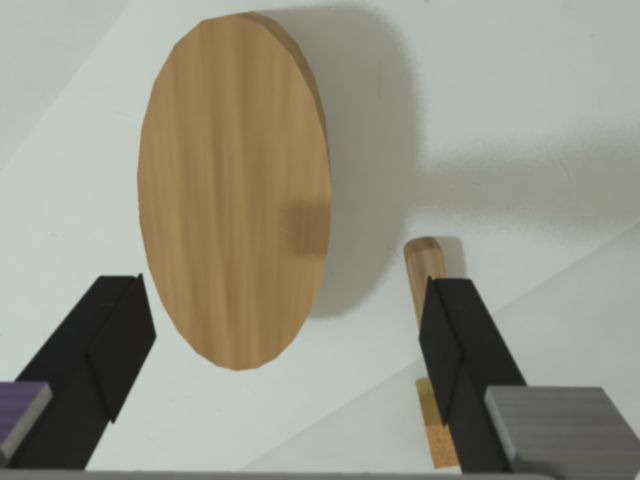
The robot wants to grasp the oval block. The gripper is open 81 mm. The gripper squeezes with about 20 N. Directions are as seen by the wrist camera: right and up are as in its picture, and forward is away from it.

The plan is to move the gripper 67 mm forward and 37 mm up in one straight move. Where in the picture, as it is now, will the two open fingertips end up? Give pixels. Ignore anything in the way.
[208, 202] and [388, 203]

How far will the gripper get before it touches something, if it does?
About 48 mm
